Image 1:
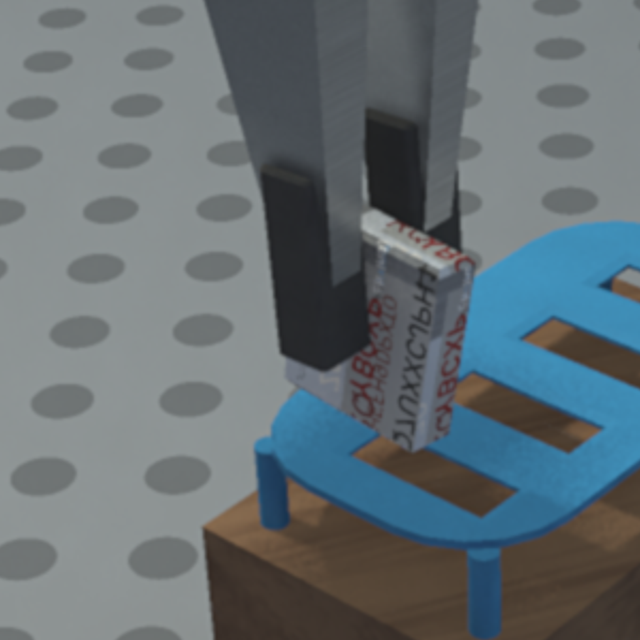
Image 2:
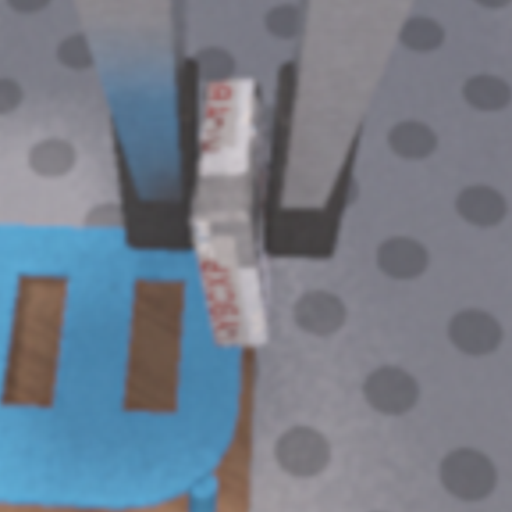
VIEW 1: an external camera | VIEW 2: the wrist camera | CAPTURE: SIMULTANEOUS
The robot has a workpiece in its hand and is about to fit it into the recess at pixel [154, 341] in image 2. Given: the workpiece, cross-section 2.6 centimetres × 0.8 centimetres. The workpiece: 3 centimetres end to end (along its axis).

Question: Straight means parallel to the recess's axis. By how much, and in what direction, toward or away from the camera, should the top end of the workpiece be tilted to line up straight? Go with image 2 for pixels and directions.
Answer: 5° toward the camera
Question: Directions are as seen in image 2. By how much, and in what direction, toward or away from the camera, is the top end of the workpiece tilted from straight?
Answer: 5° away from the camera
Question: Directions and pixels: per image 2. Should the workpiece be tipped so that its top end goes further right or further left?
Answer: right
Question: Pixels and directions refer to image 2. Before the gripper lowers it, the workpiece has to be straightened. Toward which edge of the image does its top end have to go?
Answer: Right
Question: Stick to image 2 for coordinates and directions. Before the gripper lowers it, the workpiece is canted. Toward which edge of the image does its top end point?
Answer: Left
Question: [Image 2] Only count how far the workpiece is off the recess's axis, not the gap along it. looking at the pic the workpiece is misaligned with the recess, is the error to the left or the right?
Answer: to the right
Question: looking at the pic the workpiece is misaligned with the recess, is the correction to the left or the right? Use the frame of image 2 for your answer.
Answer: to the left
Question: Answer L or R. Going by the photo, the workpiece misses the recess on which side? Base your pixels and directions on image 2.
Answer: R
